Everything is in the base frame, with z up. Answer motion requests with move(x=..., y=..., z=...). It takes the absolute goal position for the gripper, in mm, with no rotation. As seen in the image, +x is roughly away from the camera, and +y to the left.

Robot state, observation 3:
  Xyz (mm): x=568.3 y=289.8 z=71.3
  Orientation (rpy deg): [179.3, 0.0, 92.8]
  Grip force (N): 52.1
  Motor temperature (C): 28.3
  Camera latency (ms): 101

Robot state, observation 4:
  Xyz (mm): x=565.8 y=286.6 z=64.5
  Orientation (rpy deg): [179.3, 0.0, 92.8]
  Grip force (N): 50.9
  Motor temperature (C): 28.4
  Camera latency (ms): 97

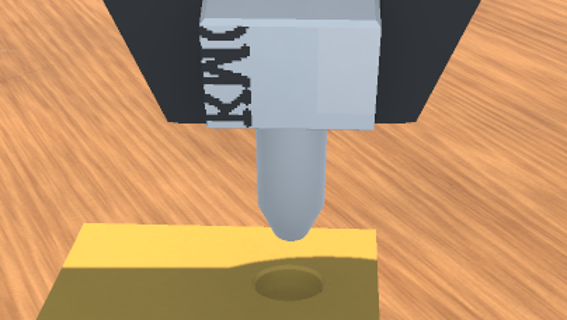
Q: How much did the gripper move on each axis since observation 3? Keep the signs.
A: x=-2.5 y=-3.2 z=-6.8
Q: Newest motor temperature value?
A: 28.4 C
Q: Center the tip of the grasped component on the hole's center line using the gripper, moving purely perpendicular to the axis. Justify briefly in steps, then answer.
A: Now at x=565.8 y=286.6 z=64.5
Move by x=-2.9 y=0.1 z=0.0
x: 565.8 - 2.9 = 562.9
y: 286.6 + 0.1 = 286.7
z: 64.5 + 0.0 = 64.5
Final answer: move(x=562.9, y=286.7, z=64.5)
